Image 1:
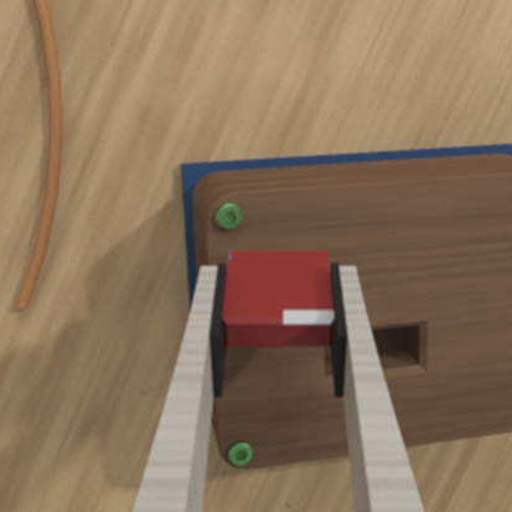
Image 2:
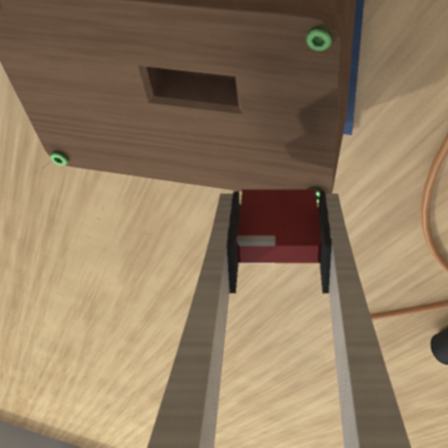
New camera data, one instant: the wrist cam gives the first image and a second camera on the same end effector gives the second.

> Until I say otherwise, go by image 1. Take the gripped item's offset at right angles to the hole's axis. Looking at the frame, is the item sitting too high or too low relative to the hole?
Too high
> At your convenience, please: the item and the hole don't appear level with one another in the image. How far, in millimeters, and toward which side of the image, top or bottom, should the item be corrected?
Toward the bottom, 28.5 mm
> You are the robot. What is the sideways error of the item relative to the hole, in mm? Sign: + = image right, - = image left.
-27.4 mm
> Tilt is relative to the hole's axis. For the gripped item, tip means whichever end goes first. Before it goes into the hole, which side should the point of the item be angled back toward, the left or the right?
It should be angled back toward the left.
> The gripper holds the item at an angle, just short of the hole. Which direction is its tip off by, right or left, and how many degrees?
Right, 11 degrees
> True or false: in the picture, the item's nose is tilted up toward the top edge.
True
